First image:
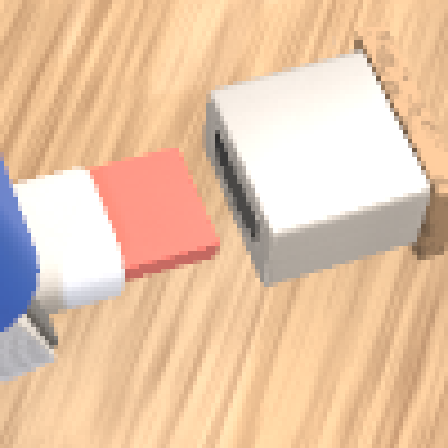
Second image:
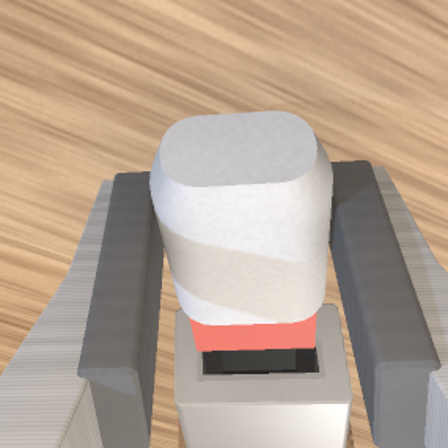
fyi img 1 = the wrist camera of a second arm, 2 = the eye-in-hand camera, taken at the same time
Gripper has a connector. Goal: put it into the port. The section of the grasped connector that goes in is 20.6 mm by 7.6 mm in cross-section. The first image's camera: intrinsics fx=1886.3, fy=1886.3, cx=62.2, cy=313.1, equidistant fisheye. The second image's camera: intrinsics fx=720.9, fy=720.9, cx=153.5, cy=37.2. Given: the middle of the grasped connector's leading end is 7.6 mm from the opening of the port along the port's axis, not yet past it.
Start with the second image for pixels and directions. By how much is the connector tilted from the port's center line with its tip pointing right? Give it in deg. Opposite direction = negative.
1
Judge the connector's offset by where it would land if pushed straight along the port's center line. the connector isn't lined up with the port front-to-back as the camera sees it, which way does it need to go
forward, toward the camera
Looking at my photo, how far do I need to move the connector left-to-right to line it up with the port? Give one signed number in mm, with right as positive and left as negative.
+0.7 mm
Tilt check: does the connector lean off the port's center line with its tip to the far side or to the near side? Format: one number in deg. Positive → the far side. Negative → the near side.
4
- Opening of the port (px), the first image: (236, 189)
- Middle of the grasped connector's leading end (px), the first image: (196, 205)
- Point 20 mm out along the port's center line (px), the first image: (127, 219)
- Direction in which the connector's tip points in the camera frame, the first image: [0.95, -0.26, 0.20]
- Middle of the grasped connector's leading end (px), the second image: (253, 328)
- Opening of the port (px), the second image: (258, 351)
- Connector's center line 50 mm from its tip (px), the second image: (239, 171)
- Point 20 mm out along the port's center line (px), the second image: (255, 297)
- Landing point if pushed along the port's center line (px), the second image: (255, 347)
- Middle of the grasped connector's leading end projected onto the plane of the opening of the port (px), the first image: (237, 194)
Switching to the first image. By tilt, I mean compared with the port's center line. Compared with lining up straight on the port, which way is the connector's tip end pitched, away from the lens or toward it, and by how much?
Away from the lens, 3°
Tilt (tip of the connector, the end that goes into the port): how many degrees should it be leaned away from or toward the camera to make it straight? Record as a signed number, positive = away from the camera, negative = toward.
-3°
